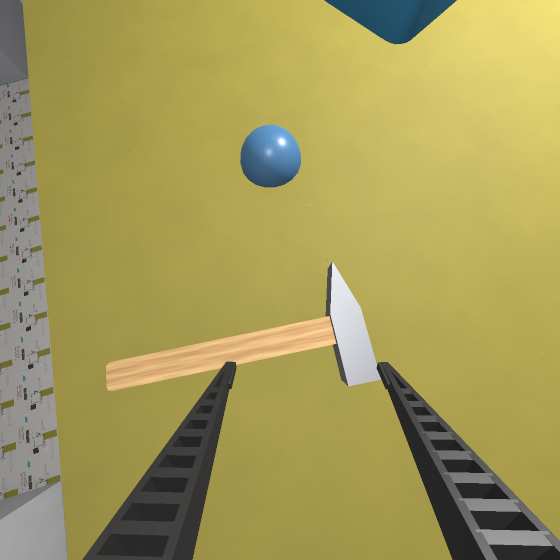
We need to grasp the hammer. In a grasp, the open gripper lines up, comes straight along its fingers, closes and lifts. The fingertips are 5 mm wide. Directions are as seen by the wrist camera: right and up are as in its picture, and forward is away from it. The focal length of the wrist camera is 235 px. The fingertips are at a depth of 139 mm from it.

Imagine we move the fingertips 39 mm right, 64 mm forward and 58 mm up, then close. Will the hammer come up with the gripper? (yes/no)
no

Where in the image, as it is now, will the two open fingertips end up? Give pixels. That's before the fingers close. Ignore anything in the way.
[295, 271] and [391, 269]
